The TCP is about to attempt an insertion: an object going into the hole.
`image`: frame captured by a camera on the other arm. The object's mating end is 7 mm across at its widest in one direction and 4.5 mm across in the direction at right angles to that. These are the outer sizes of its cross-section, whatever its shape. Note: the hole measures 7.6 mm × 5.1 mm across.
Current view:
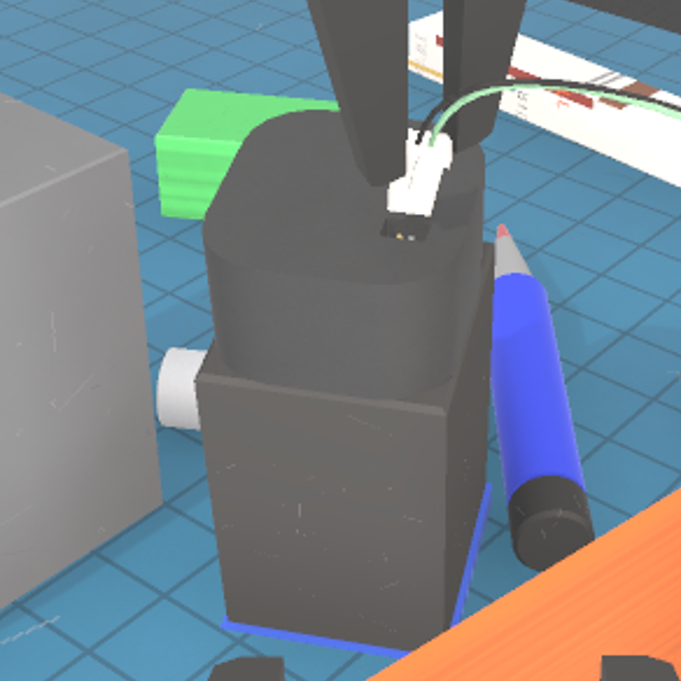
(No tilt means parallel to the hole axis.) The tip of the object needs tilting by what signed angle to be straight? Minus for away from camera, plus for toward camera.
+16°

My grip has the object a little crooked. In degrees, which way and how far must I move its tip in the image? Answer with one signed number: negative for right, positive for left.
-9°

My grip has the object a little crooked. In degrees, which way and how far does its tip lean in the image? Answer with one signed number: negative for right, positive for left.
9°

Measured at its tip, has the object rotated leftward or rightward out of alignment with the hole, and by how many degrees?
Leftward, 9°

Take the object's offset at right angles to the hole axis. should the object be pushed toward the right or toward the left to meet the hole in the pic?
toward the left

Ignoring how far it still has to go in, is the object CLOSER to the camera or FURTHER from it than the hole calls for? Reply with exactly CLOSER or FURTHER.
FURTHER

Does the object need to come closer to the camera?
Yes.

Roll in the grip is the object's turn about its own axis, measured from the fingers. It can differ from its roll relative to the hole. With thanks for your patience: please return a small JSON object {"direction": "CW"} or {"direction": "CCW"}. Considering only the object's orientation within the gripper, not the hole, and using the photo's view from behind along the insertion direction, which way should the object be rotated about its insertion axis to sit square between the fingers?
{"direction": "CCW"}

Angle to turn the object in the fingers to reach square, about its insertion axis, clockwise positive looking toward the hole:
-32°

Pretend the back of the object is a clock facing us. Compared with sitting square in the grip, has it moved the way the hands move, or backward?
It has moved the way the hands move, 32°.

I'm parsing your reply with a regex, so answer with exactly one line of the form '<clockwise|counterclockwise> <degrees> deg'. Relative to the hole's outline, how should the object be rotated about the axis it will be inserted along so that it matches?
clockwise 11 deg

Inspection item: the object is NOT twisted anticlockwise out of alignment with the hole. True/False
False
